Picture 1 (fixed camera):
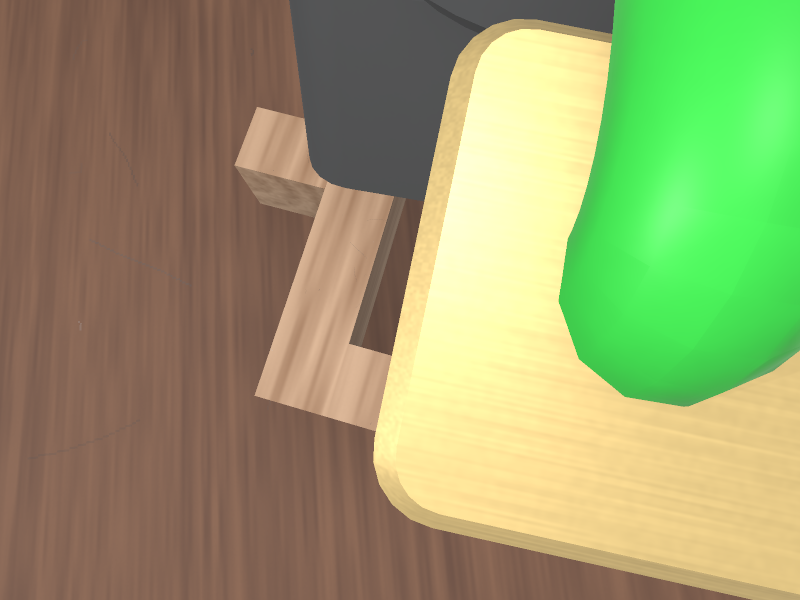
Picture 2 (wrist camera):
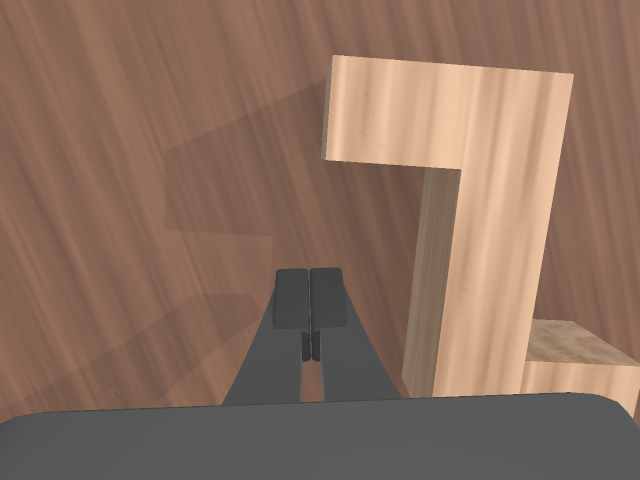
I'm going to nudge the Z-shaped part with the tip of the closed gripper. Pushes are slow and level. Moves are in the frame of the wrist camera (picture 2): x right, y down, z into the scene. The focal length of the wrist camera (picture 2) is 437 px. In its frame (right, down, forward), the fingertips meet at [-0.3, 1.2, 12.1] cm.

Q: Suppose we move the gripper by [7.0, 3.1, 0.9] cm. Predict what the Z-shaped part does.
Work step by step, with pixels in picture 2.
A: The push goes from [309, 282] to [545, 385].
In picture 2, it goes mostly right.
The center of mass is at [471, 254].
The push's line passes below the center of mass.
Pushing right, below the center of mass, turns it counterclockwise.
Answer: It slides, and turns counterclockwise by about 35° (seen from above).
